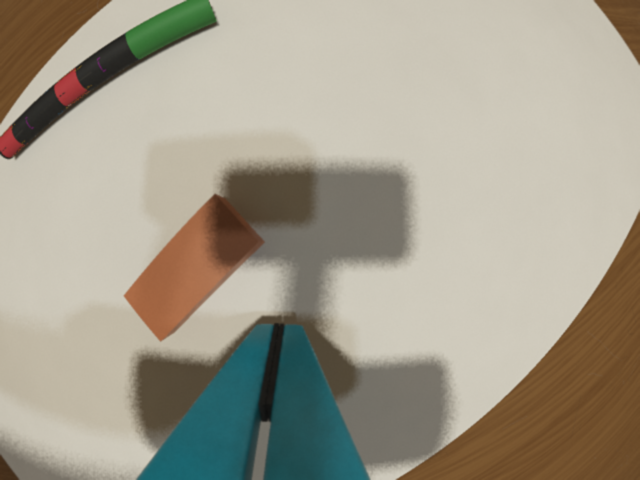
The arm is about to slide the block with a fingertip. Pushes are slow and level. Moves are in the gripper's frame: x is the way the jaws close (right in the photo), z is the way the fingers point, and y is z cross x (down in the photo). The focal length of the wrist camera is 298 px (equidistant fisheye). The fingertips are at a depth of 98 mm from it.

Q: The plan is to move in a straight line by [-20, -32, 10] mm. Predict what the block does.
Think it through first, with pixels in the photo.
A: The push goes from [280, 331] to [222, 232].
In the photo, it goes mostly up.
The center of mass is at [190, 269].
The push's line passes right of the center of mass.
Pushing up, right of the center of mass, turns it counterclockwise.
Answer: It slides, and turns counterclockwise by about 35° (seen from above).
